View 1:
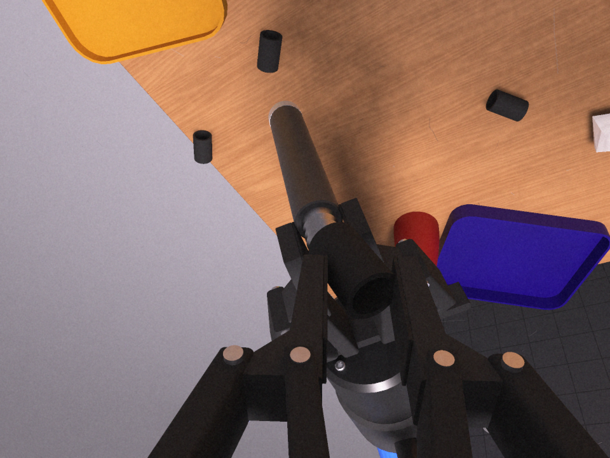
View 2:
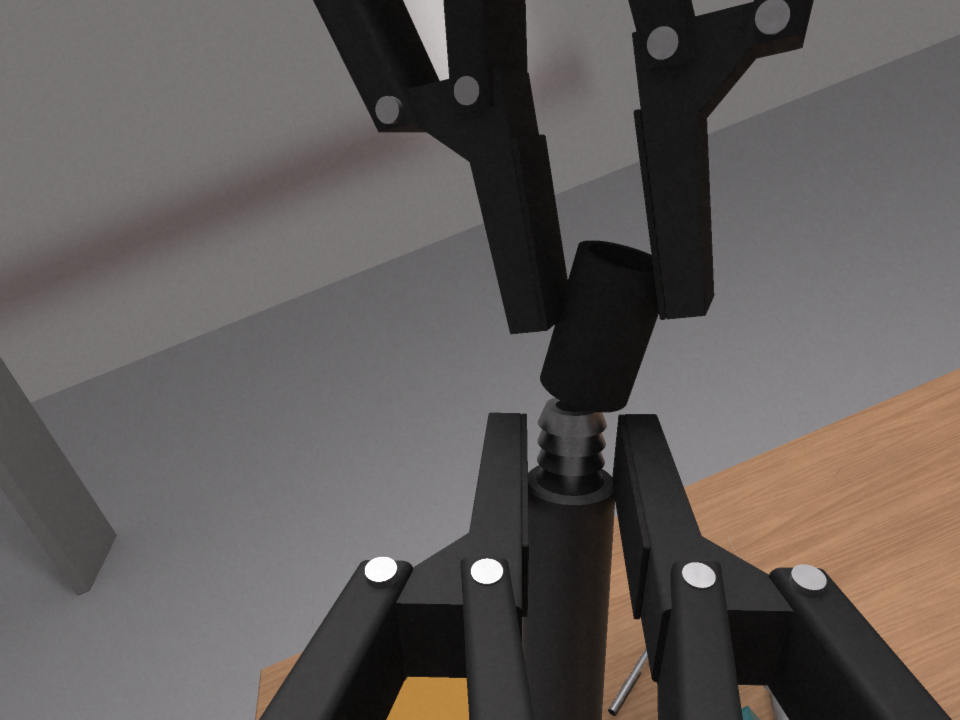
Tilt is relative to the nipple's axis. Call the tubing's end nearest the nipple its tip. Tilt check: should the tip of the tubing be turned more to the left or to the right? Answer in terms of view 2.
right
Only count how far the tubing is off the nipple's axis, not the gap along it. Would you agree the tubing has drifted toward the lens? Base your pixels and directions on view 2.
No
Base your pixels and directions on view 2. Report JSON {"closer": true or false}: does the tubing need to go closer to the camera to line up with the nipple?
{"closer": true}
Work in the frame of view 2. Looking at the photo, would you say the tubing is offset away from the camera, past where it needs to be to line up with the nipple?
Yes
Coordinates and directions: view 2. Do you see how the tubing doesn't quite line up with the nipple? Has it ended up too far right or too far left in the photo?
It's ended up too far right.
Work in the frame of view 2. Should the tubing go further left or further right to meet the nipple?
left
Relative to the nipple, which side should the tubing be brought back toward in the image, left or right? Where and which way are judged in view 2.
Left
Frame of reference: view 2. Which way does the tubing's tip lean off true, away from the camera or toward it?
Away
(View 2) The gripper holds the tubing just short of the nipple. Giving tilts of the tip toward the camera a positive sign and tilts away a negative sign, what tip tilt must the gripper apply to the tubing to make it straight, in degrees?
+5°
